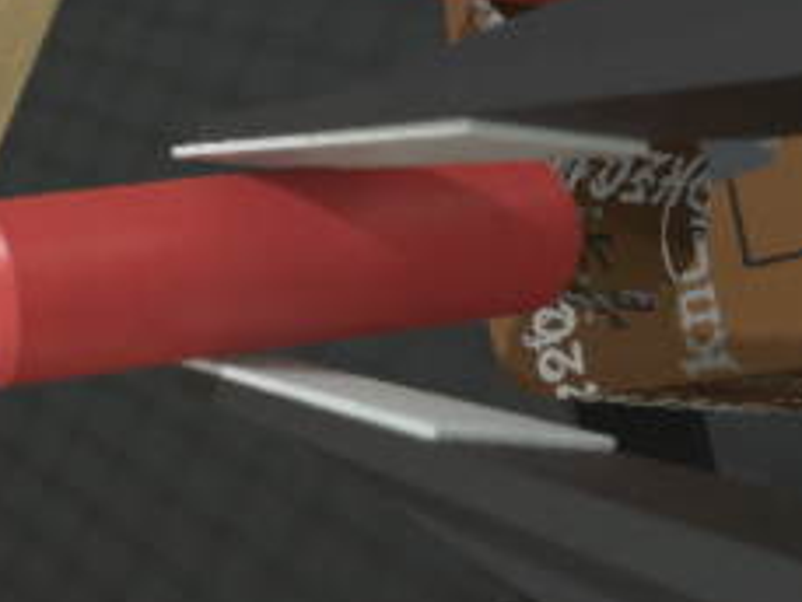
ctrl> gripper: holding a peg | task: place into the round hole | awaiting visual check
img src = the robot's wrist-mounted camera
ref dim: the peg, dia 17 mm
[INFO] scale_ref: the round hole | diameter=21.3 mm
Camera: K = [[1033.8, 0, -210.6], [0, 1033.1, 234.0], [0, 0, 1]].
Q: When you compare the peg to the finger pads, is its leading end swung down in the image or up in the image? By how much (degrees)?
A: Up, 12 degrees

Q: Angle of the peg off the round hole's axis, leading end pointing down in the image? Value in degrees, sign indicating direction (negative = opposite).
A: -12

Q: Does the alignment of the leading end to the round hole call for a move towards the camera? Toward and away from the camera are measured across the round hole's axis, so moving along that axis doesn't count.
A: No

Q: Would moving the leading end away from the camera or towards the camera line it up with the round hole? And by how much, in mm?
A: Away, 1.6 mm

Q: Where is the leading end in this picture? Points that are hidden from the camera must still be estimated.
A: (514, 227)

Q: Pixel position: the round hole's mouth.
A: (603, 208)

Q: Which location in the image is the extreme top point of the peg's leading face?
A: (514, 154)

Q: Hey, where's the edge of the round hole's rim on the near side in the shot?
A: (709, 218)

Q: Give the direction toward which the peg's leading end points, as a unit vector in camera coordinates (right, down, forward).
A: [0.98, -0.11, 0.14]

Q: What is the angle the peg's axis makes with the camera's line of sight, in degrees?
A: 47 degrees

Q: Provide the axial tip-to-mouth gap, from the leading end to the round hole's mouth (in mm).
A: 11.2 mm

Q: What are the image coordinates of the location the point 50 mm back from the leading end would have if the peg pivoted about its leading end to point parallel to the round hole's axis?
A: (33, 176)

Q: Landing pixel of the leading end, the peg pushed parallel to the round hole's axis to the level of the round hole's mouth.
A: (612, 238)

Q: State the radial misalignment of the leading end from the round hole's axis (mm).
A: 3.3 mm
